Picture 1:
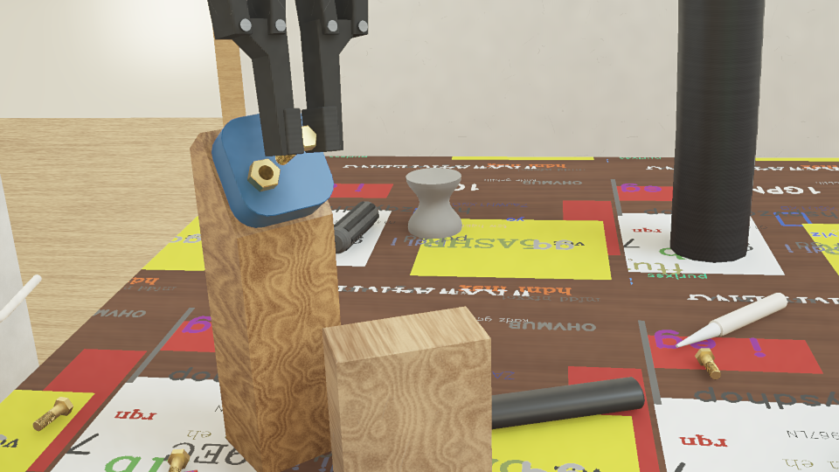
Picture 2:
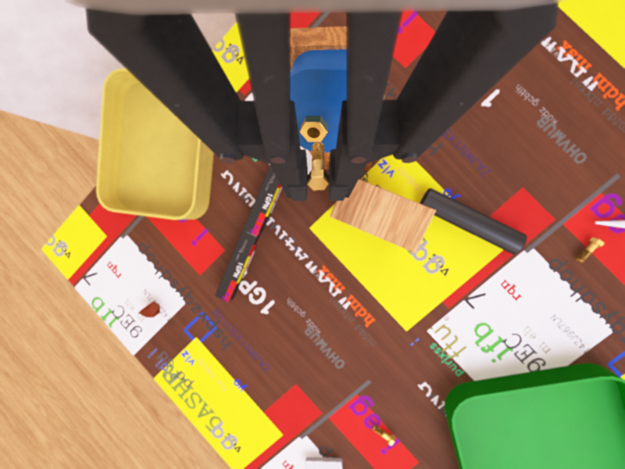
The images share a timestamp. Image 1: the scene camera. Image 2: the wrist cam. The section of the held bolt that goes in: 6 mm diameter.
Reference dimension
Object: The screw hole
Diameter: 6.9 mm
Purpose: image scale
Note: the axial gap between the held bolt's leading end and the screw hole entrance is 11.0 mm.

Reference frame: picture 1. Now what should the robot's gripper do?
Tilt the held bolt's tail end 6.2° to the left, pivoting on its leading end. Move the held bolt 3 mm to the left and 2 mm toward the bottom of the picture. Then push it straight in.
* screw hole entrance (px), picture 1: [266, 172]
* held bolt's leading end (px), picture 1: [281, 159]
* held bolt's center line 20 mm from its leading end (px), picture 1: [302, 140]
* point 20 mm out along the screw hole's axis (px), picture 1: [281, 154]
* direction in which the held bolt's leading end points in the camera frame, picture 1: [-0.54, 0.33, 0.77]
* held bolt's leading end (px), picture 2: [318, 146]
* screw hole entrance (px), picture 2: [313, 132]
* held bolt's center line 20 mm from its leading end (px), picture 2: [318, 177]
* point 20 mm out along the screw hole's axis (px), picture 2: [308, 161]
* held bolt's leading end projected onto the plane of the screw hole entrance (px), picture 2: [320, 131]
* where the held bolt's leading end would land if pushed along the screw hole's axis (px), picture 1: [272, 168]
